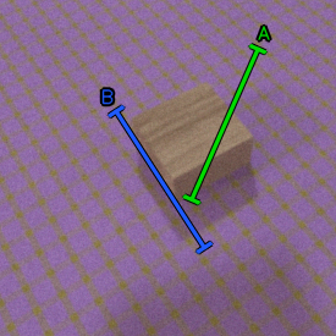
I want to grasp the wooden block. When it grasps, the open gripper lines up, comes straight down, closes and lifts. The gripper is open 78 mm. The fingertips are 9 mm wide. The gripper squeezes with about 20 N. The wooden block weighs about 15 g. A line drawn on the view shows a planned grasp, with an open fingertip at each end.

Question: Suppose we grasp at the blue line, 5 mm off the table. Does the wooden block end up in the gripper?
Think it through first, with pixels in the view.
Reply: Open fingertips: (116, 111) and (204, 247)
Way in: clear.
The fingers overlap it by 14 mm from their tips.
Width at the pads: 35 mm
Once gripped, the pads press on it head-on.
Weight: about 15 g
Center of mass: (191, 140), 18 mm horizontally from the middle of where it's gripped
The pads can hold that.
Answer: Yes
